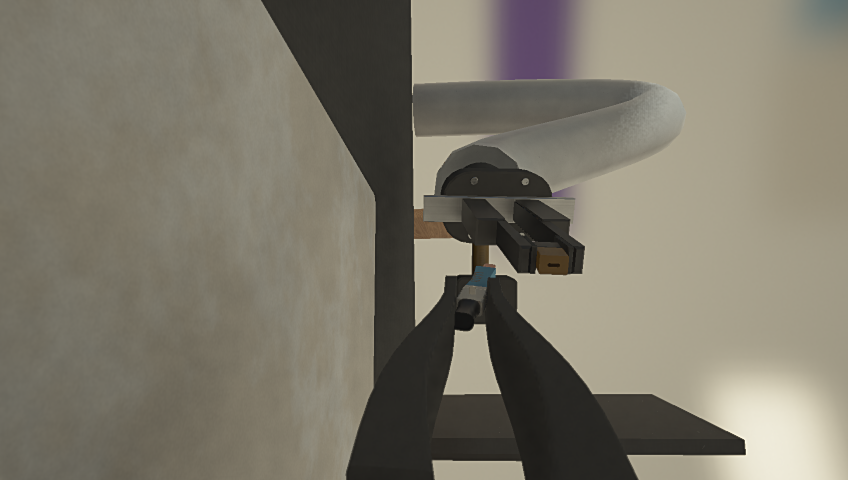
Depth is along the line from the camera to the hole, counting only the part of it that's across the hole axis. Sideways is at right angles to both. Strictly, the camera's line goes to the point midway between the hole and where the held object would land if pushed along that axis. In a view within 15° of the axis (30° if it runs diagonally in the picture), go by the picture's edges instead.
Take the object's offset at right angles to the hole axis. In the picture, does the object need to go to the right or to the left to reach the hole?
It needs to go to the right.

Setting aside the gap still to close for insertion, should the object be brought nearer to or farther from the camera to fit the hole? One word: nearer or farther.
farther

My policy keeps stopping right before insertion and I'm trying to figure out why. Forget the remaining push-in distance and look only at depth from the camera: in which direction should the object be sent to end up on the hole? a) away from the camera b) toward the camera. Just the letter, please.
a

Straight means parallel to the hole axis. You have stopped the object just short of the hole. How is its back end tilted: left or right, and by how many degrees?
Left, 10°

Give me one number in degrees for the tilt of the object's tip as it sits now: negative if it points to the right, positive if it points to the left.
-10°
